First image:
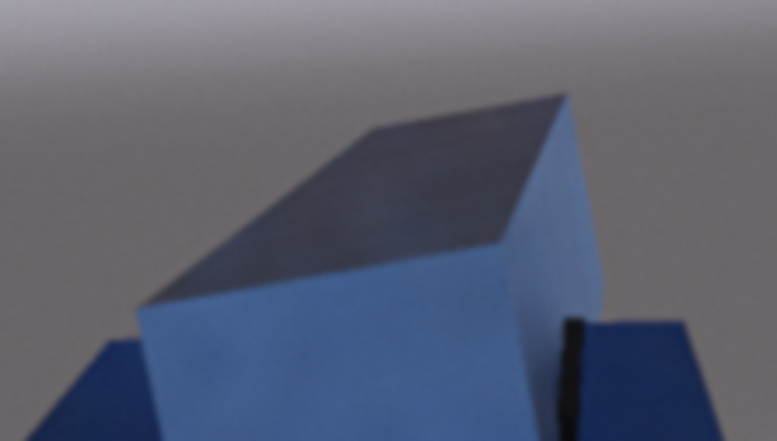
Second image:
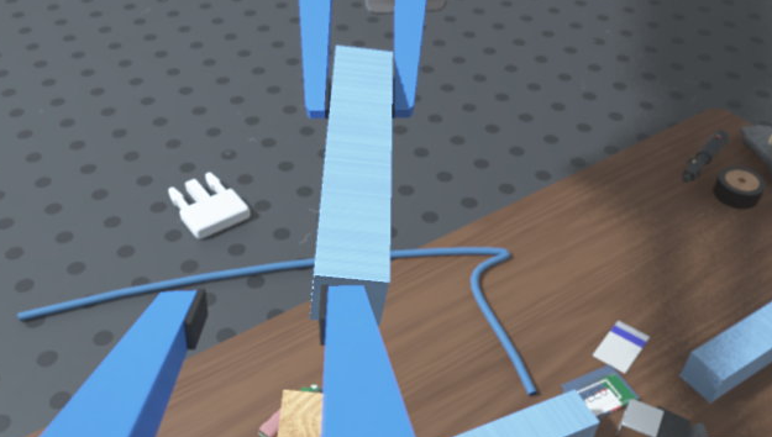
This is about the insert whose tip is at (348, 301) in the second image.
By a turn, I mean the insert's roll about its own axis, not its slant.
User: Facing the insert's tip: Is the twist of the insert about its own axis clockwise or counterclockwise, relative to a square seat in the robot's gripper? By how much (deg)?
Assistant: Clockwise, 8 degrees
